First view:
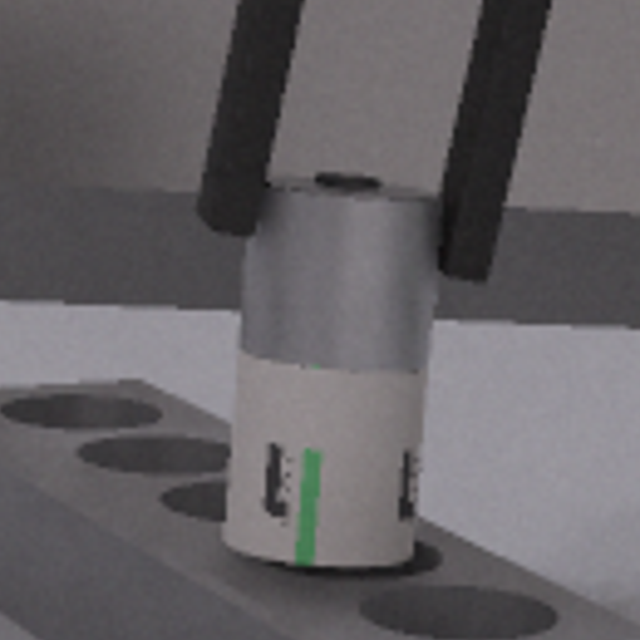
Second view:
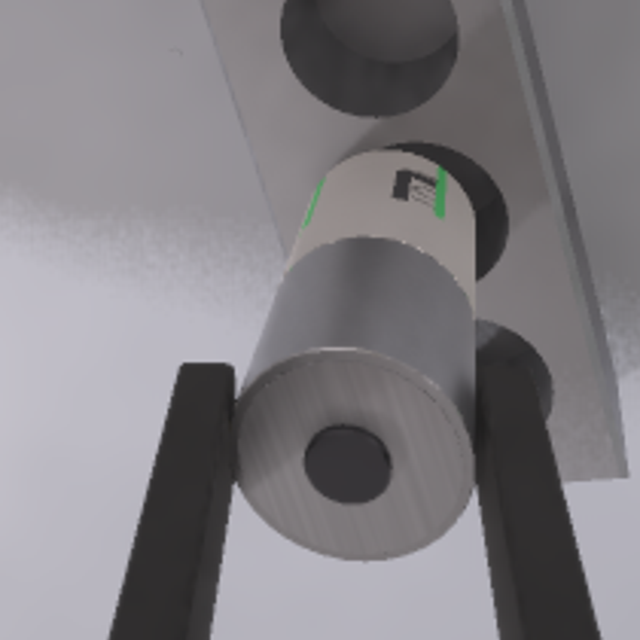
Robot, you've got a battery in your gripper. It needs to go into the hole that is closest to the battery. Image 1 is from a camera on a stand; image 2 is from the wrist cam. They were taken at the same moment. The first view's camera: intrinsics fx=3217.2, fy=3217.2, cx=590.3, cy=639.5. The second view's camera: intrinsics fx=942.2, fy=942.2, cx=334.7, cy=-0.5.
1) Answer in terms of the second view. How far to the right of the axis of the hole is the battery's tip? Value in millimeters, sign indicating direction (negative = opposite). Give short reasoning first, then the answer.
Tip at (390, 227), hole at (421, 220)
Gap along the axis ≈ 1.1 mm
Pushed straight in, it lands at (391, 223)
Its miss has a component of 28.2 px to the left
Scale that way ≈ 6.54 px/mm
Offset = 28.2 / 6.54 = 4.3 mm
Answer: -4.3

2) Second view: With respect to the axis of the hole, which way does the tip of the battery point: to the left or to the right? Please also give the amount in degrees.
2° left

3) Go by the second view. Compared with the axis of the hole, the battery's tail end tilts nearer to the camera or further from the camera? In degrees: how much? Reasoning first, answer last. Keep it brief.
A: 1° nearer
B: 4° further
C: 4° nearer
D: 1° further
If it were straight, the battery would be seen about 32° from end-on
It's seen about 28° from end-on
Its tail end leans 32 - 28 = 4° nearer to the camera, so its tip points further from the camera
Answer: C

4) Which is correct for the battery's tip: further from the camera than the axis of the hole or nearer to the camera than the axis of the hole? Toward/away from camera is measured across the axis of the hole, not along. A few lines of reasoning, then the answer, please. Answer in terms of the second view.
The second view: tip at (390, 227), hole at (421, 220)
The first view: tip at (318, 549), hole at (349, 554)
Let g be the gap along the axis, d the offset away from the second view's camera, and s the offset to the right in the second view
s ≈ -4.3 mm
In the second view it looks 2.2 mm out along the axis: 0.52 g + 0.85 d + 0.02 s = 2.2
In the first view it looks 0.5 mm out along the axis: 0.97 g - 0.26 d + 0.01 s = 0.5
Solving: g = 1.1 mm, d = 2.0 mm
Answer: Further
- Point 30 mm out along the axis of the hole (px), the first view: (357, 341)
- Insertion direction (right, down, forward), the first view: [-0.06, 0.96, 0.28]
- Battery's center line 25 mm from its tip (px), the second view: (373, 320)
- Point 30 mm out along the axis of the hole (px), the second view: (395, 345)
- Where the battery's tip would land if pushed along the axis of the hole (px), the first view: (318, 556)
